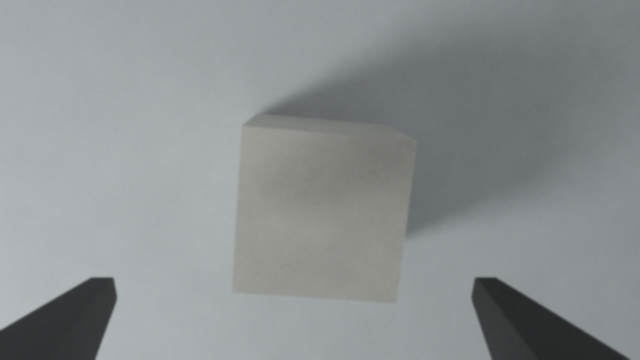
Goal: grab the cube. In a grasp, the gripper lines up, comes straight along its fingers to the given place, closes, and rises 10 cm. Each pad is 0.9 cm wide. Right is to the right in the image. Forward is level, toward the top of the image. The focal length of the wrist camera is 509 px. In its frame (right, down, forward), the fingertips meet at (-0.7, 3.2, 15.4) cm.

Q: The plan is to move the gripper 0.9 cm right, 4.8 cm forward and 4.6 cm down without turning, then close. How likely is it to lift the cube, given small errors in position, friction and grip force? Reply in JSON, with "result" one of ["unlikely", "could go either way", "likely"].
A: {"result": "likely"}

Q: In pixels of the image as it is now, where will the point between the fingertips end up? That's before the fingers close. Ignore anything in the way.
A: (319, 115)

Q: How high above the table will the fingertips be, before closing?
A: 5.2 cm
